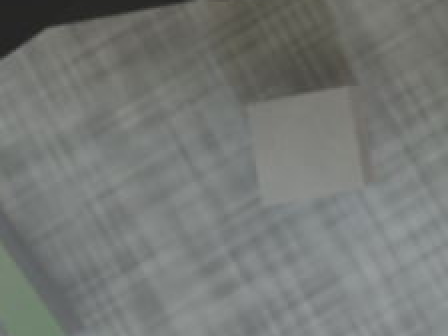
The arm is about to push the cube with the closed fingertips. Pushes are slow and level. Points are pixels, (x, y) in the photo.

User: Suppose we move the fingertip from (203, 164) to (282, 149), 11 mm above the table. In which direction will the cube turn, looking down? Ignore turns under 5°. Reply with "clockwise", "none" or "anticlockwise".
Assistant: none
